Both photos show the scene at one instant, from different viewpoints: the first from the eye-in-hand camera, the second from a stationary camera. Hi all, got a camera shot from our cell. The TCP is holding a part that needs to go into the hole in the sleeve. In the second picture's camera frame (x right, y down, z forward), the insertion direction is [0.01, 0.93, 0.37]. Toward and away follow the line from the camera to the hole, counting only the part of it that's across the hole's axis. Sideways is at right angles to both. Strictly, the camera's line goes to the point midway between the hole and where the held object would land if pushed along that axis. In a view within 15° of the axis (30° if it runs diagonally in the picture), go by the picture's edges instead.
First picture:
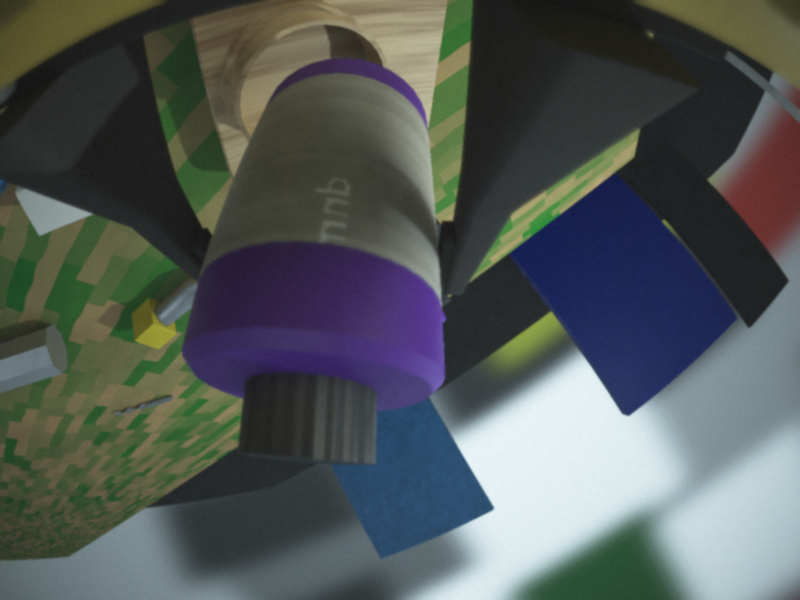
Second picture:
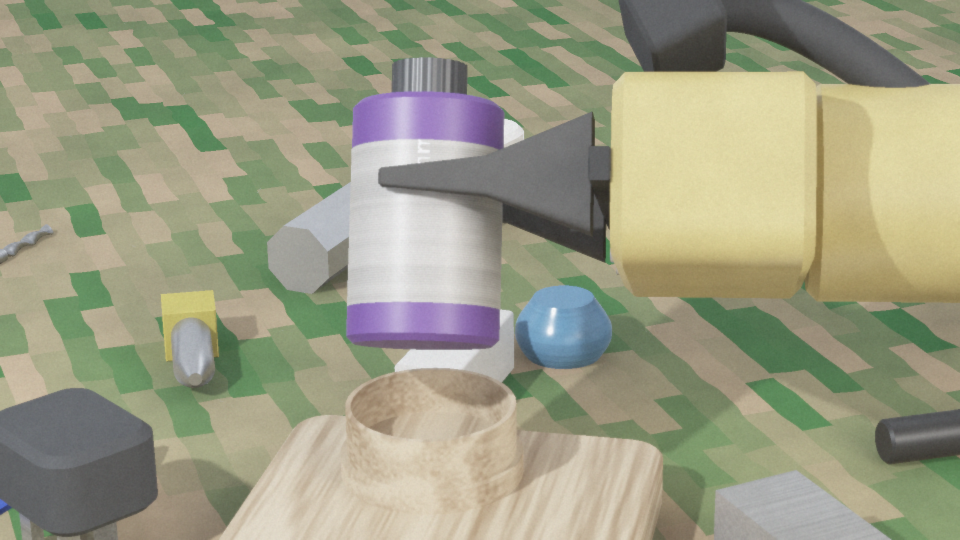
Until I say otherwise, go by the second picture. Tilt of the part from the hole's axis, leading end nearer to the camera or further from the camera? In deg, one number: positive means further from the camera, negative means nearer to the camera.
-28

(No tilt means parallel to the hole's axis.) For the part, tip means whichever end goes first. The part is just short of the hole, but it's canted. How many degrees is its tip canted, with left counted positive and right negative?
+3°

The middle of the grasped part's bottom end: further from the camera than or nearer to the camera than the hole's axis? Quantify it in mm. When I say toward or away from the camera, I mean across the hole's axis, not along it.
2 mm nearer

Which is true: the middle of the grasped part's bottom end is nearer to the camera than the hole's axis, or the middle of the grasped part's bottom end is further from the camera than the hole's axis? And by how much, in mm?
2 mm nearer
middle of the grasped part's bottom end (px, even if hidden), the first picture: (345, 126)
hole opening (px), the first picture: (316, 96)
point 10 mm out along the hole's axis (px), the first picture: (326, 109)
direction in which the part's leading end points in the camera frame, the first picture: [0.00, -0.89, 0.46]
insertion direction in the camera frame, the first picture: [-0.47, -0.77, 0.43]
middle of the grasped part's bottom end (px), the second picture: (422, 345)
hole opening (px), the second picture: (430, 403)
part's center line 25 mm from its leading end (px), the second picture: (424, 260)
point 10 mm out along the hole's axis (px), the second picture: (429, 372)
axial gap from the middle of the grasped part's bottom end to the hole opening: 20 mm
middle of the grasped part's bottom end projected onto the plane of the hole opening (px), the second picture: (424, 405)
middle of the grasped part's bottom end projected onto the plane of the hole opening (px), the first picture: (322, 98)

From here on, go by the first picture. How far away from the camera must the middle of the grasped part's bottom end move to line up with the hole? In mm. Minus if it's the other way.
-2

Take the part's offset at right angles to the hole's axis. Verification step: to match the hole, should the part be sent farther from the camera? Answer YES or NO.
NO
